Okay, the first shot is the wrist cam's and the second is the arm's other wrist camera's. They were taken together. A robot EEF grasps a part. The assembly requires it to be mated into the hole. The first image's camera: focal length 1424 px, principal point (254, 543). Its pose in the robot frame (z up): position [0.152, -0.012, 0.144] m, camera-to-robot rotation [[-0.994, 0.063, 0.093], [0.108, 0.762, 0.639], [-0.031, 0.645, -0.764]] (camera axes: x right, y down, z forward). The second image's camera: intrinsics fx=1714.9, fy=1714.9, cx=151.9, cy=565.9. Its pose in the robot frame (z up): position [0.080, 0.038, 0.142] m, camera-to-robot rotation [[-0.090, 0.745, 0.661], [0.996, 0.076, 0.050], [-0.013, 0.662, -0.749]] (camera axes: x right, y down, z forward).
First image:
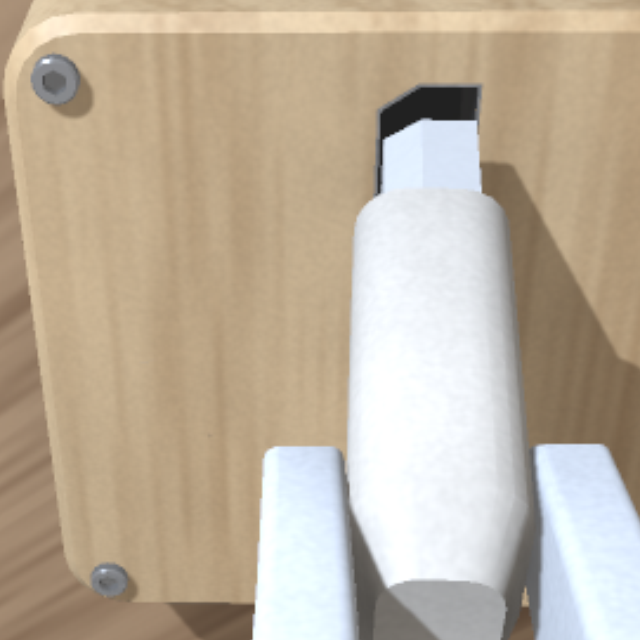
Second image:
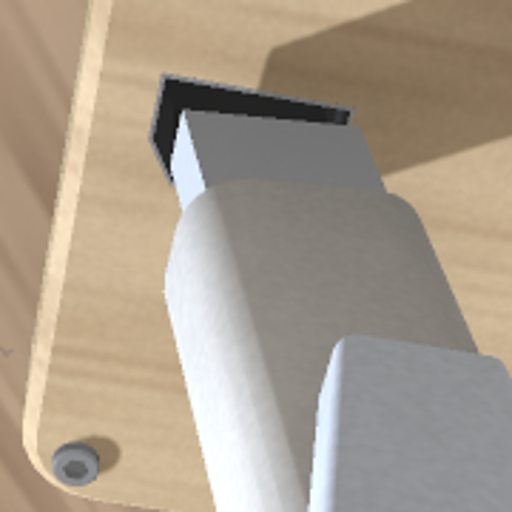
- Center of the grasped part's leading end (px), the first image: (425, 185)
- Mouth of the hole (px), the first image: (425, 163)
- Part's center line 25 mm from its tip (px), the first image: (429, 361)
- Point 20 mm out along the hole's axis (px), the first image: (439, 265)
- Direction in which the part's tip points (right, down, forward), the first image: [0.06, -0.76, 0.65]
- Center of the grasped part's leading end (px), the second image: (259, 163)
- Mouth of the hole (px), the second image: (246, 144)
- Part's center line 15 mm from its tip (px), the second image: (296, 271)
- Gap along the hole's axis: 2.5 mm
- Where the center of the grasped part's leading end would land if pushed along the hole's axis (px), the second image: (258, 147)
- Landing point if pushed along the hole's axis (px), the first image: (423, 173)
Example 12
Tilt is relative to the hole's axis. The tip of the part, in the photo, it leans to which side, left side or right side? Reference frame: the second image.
left
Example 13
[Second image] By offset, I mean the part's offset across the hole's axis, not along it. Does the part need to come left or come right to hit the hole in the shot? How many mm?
Left, 1.0 mm
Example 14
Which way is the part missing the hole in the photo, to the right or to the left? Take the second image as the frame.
It's missing it to the right.
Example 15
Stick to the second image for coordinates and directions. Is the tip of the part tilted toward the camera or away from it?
toward
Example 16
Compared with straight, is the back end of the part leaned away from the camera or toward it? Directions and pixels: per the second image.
Away from the camera
